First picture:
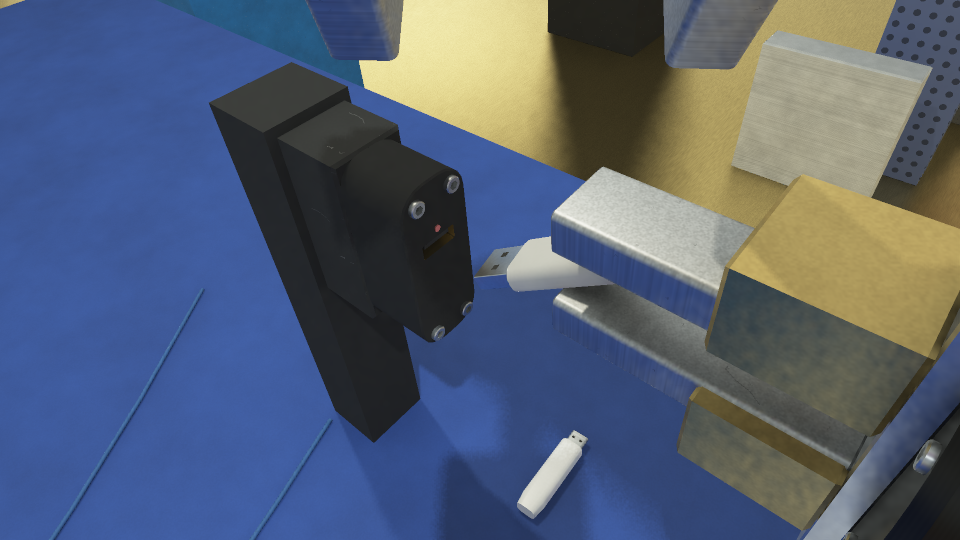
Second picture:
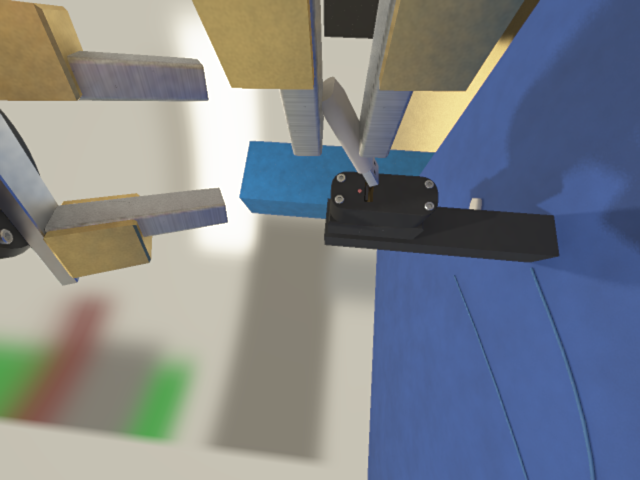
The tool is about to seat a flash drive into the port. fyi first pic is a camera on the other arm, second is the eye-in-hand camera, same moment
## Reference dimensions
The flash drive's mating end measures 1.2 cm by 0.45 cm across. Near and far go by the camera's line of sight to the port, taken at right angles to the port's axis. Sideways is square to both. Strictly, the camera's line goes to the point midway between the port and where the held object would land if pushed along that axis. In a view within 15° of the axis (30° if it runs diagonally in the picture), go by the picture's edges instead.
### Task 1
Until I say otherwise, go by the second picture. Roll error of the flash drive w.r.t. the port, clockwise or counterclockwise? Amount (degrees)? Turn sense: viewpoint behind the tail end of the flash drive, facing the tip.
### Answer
counterclockwise, 3 degrees
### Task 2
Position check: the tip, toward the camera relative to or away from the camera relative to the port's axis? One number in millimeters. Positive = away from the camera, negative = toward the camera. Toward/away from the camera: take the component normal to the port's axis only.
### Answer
0.0
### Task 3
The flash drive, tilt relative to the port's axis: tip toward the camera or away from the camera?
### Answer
toward
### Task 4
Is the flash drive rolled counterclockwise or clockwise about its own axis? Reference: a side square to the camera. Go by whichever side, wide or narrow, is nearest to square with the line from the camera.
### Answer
clockwise
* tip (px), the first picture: (487, 269)
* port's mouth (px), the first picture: (438, 242)
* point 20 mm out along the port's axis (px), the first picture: (493, 272)
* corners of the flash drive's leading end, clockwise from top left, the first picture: (494, 249), (502, 261), (480, 290), (472, 277)
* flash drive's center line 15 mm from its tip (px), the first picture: (532, 264)
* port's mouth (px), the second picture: (368, 191)
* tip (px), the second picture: (374, 176)
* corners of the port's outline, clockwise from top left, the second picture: (365, 181), (373, 182), (372, 202), (363, 201)
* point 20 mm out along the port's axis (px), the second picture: (374, 174)
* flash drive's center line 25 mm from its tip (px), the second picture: (354, 140)
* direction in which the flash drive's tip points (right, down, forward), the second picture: [0.50, 0.43, 0.75]
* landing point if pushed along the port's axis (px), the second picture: (368, 191)
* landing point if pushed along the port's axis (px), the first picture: (438, 241)
